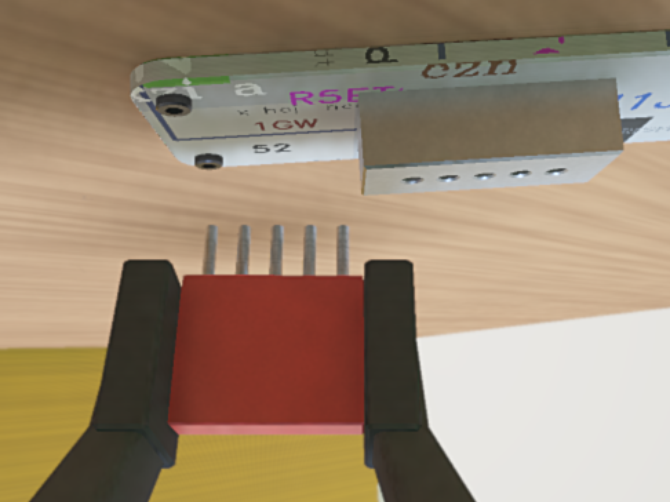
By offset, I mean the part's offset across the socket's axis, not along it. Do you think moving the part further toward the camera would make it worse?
No
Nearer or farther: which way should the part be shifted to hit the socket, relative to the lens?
Nearer
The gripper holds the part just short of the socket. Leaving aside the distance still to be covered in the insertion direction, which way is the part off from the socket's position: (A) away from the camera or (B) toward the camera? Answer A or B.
A
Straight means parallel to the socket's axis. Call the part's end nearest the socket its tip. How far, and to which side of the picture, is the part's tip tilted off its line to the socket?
3° to the right
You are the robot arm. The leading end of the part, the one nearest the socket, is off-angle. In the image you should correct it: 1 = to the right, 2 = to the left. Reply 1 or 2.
2
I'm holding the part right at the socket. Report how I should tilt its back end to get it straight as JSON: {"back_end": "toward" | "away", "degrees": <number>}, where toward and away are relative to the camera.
{"back_end": "away", "degrees": 17}
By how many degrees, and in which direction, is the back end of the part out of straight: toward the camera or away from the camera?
17°, toward the camera
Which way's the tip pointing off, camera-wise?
Away from the camera.
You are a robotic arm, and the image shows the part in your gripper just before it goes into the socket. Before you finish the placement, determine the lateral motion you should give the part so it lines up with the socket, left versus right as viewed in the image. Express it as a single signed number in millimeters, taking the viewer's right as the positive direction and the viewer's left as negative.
+31 mm
